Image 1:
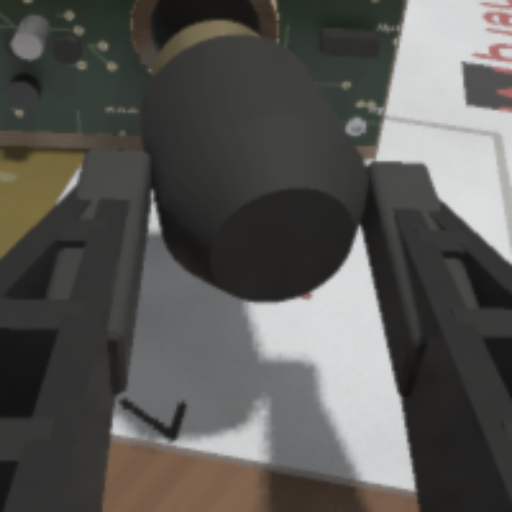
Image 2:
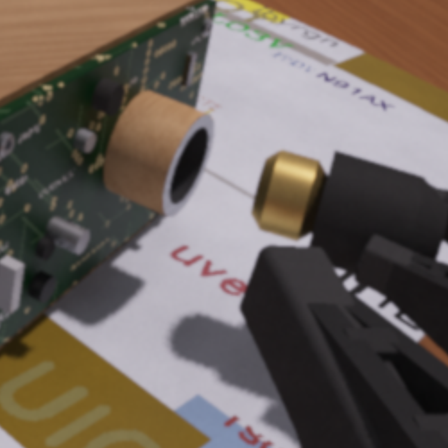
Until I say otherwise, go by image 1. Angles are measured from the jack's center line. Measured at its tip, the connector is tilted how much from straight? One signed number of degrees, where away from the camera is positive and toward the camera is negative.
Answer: +1.9°
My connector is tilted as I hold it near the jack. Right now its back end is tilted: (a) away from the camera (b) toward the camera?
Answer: b
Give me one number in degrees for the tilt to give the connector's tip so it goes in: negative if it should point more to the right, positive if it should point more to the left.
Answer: -11.7°
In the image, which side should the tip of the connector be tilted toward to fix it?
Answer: Right
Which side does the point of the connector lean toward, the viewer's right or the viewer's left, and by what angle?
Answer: The viewer's left, 11.7°
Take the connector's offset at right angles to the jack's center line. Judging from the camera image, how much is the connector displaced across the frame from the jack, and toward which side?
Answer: 1.2 mm toward the right
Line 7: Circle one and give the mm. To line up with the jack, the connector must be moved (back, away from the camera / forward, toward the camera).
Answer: Back, away from the camera, 1.6 mm
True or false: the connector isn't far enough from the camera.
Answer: True
